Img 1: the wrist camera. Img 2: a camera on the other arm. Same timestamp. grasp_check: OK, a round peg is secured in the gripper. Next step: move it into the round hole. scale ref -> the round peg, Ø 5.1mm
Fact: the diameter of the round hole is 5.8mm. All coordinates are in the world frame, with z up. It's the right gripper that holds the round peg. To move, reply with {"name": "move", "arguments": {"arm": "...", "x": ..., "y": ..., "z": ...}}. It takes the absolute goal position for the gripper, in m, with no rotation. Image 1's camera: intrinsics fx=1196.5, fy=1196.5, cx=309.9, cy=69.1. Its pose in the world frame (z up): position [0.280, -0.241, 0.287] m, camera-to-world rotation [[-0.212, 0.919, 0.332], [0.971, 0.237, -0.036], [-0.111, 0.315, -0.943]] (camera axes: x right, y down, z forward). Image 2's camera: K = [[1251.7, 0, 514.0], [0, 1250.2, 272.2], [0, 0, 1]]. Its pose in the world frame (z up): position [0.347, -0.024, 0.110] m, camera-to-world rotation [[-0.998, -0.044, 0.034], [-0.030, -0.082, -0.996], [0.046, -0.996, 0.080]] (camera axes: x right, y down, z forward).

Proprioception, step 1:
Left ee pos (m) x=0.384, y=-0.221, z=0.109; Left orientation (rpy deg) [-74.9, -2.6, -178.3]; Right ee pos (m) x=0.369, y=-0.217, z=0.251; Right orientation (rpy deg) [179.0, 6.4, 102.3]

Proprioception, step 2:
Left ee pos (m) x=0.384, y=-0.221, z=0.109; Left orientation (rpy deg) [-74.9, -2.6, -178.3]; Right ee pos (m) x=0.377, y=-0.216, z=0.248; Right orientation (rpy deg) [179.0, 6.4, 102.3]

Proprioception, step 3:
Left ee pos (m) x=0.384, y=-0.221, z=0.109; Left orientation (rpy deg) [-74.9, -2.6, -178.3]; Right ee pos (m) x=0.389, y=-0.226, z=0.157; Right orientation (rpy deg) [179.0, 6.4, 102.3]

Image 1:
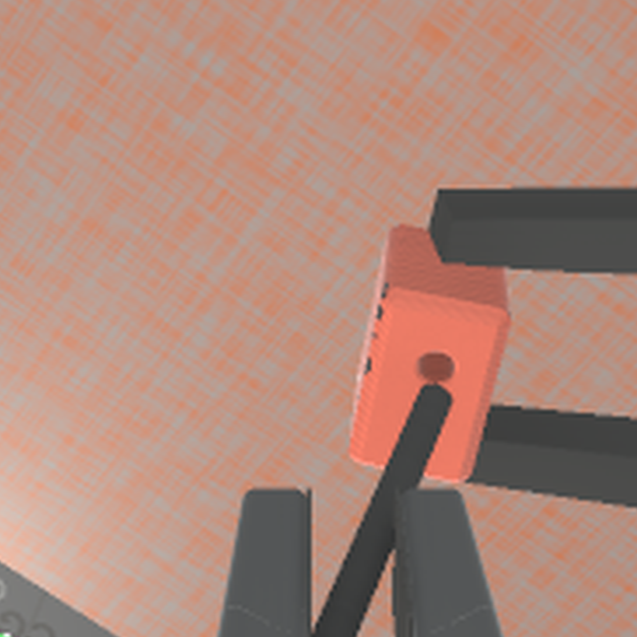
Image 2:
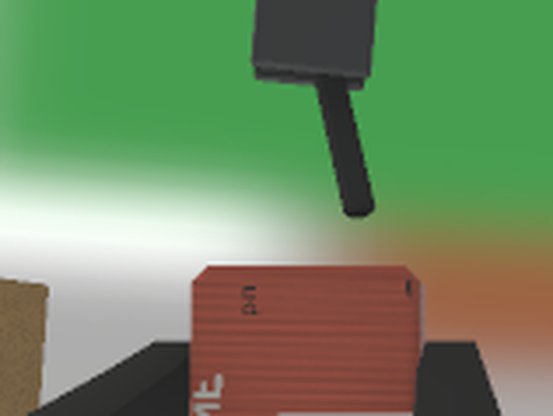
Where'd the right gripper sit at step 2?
x=0.377, y=-0.216, z=0.248
